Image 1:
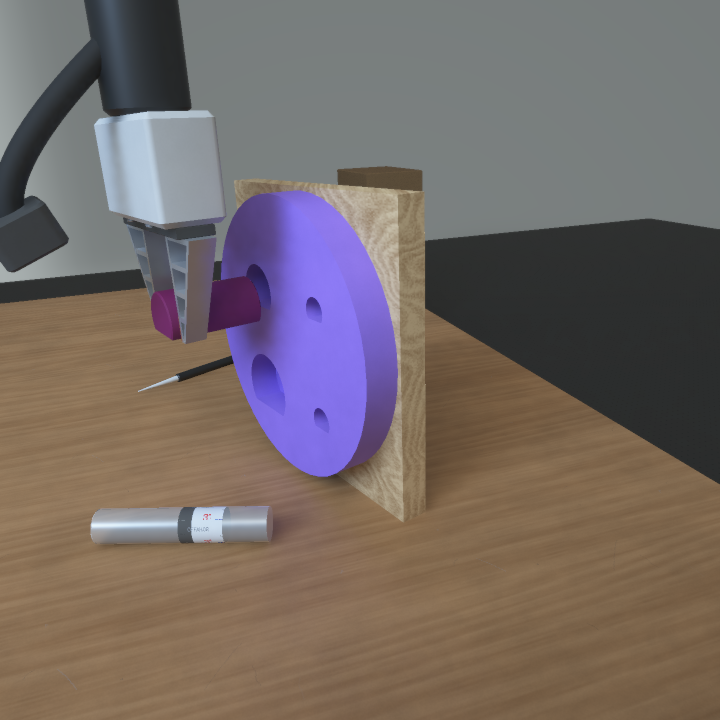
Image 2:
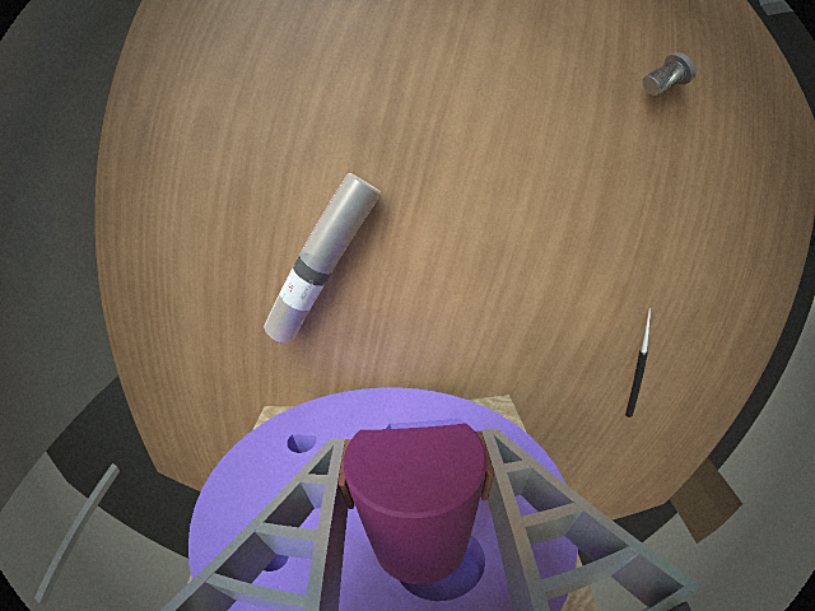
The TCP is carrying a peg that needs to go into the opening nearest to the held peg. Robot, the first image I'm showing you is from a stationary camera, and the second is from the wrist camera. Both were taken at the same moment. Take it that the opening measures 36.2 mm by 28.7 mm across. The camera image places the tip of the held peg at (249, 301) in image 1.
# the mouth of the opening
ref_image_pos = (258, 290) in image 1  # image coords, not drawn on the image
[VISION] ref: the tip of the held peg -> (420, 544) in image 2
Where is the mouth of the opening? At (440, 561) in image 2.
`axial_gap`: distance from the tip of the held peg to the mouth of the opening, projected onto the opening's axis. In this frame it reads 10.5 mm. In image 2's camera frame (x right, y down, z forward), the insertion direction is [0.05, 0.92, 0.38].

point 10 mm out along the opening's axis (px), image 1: (244, 293)
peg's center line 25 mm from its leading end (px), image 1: (214, 309)
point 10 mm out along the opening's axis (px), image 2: (440, 553)
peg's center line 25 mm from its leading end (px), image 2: (418, 517)
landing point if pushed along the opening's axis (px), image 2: (421, 553)
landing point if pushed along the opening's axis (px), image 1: (263, 299)
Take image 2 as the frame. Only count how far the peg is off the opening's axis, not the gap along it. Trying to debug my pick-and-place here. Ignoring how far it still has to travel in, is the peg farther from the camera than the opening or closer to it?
Farther
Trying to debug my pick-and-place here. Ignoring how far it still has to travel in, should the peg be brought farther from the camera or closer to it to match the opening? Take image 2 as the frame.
Closer
